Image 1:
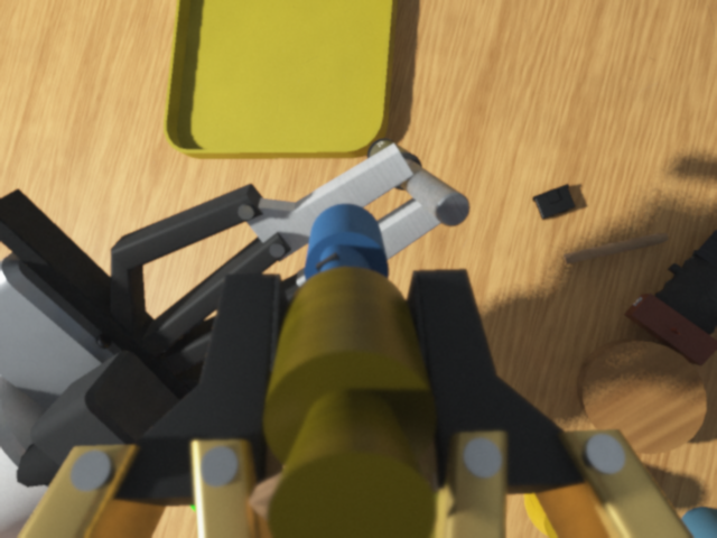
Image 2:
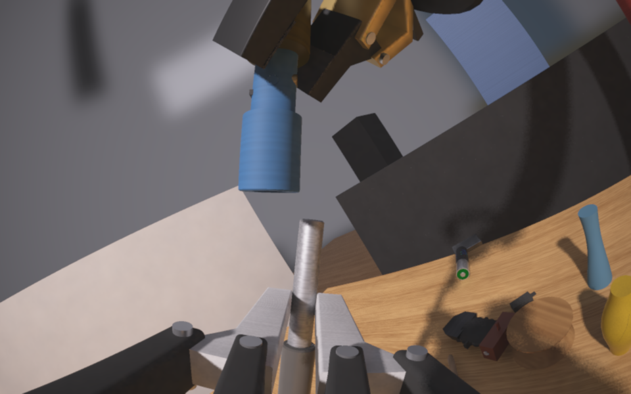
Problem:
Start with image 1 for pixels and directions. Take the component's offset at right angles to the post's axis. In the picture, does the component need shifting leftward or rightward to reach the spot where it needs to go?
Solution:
It needs shifting rightward.

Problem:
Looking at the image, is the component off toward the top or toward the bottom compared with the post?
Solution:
It's off toward the bottom of the image.

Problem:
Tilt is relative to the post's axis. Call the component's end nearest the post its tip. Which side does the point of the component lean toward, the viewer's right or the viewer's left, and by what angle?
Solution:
The viewer's right, 8°

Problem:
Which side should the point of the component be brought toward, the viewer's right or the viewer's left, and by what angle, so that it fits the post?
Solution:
The viewer's left, 8°
